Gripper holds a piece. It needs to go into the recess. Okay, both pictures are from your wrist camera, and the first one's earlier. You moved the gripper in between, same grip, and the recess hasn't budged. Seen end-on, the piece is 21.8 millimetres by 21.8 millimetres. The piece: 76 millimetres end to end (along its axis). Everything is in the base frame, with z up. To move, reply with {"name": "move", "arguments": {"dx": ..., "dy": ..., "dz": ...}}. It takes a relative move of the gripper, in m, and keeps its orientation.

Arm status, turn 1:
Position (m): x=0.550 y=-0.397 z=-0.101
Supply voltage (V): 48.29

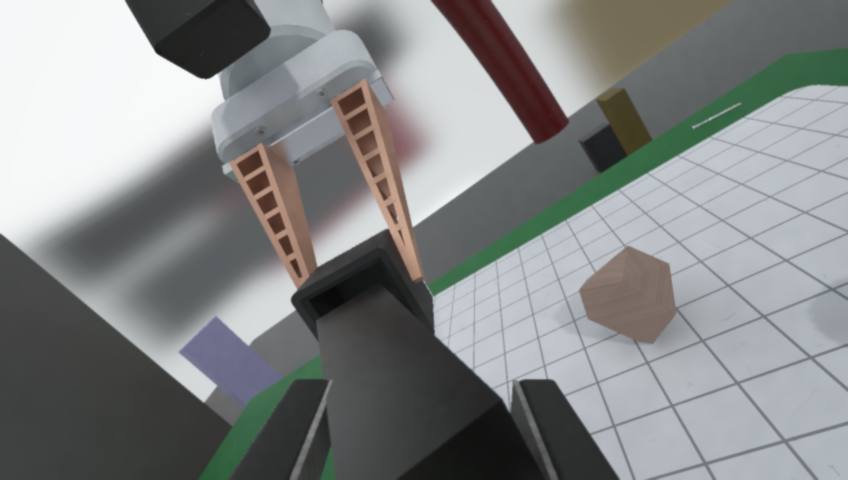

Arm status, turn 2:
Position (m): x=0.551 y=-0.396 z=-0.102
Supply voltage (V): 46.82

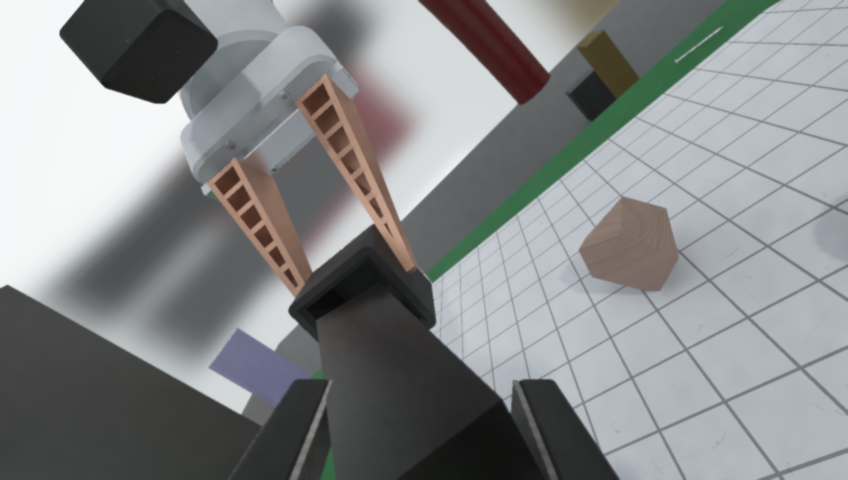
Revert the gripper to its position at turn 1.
{"name": "move", "arguments": {"dx": -0.001, "dy": -0.001, "dz": 0.001}}
